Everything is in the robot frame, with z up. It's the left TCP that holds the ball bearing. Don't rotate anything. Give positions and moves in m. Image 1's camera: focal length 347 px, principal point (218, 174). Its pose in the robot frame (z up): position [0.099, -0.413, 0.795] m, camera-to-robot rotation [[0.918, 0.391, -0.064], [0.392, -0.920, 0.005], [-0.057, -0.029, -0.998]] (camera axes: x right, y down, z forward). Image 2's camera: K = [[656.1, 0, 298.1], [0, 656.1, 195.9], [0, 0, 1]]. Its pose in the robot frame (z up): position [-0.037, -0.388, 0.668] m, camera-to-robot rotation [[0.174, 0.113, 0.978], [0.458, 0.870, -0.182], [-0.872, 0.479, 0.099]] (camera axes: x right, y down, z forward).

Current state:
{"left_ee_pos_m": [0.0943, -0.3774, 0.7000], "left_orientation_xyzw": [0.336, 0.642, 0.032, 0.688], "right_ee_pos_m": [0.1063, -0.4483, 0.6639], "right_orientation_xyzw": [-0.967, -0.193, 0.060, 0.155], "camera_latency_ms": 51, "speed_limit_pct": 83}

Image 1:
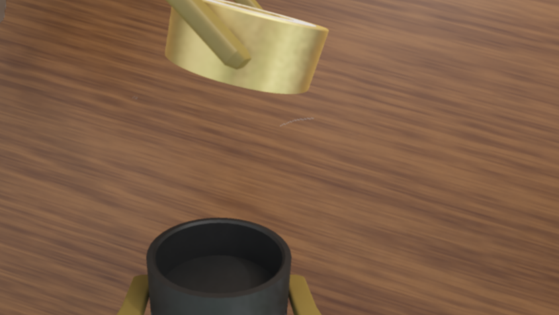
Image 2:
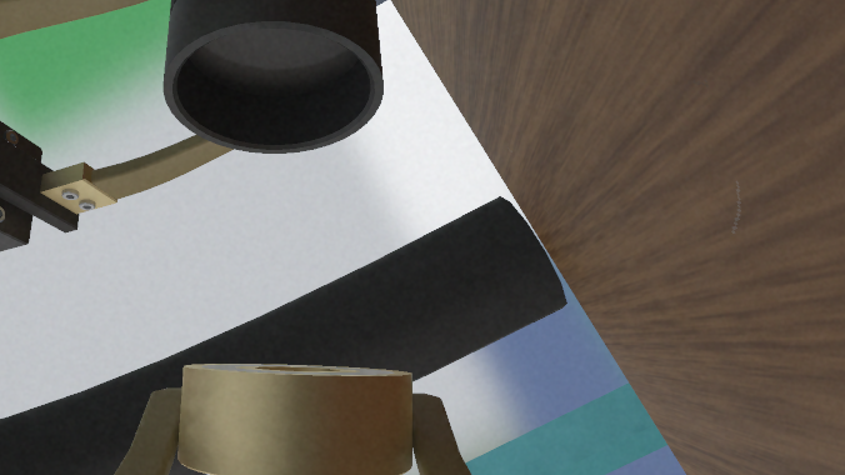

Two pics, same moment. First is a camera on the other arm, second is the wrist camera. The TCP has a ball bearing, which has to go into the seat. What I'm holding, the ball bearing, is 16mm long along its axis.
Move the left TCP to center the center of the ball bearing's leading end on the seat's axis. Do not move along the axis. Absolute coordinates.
[0.0898, -0.3802, 0.7024]
